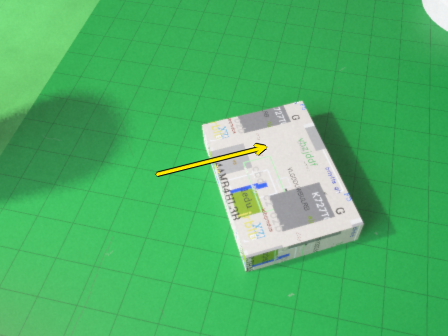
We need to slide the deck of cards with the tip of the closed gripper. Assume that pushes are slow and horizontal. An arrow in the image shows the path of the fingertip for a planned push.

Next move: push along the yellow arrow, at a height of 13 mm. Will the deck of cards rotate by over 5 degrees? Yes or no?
Yes
